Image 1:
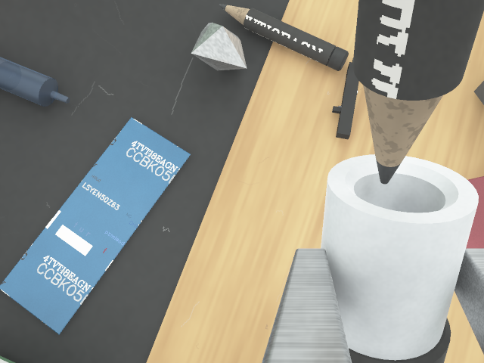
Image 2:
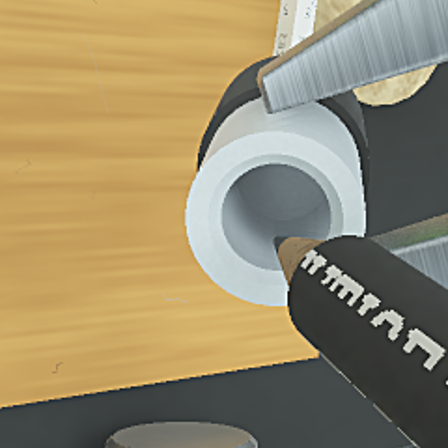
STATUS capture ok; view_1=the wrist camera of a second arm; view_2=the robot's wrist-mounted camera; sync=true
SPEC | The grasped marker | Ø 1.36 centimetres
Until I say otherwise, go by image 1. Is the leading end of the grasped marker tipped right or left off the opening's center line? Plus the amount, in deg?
left, 2°

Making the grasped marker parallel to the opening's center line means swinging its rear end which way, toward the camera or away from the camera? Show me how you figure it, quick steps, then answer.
If it were straight, the grasped marker would be seen about 63° from end-on
It's seen about 42° from end-on
Its rear end leans 63 - 42 = 21° toward the camera, so its leading end points away from the camera
Answer: away

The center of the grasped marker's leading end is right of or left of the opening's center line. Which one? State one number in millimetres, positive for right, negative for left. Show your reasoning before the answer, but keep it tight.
Leading end at [384, 181], opening at [400, 184]
Gap along the axis ≈ 0.4 mm
Pushed straight in, it lands at [384, 183]
Its miss has a component of 16.0 px left
Scale that way ≈ 6.43 px/mm
Offset = 16.0 / 6.43 = 2.5 mm
Answer: -2.5
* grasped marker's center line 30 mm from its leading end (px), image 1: [418, 10]
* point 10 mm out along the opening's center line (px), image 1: [410, 126]
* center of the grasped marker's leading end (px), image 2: [278, 240]
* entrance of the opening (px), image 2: [275, 221]
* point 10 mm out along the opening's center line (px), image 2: [272, 243]
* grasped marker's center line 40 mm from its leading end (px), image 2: [410, 346]
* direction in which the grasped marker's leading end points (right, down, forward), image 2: [-0.35, -0.34, 0.88]
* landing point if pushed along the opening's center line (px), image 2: [278, 239]

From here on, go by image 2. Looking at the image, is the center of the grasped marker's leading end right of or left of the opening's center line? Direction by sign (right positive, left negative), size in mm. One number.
0.7

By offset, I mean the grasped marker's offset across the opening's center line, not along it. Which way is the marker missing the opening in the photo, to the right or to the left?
It's missing it to the right.

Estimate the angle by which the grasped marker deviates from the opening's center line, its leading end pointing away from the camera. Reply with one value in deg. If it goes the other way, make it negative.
4

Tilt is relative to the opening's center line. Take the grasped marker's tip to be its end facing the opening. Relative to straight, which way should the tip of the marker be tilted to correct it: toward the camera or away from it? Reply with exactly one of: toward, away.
toward
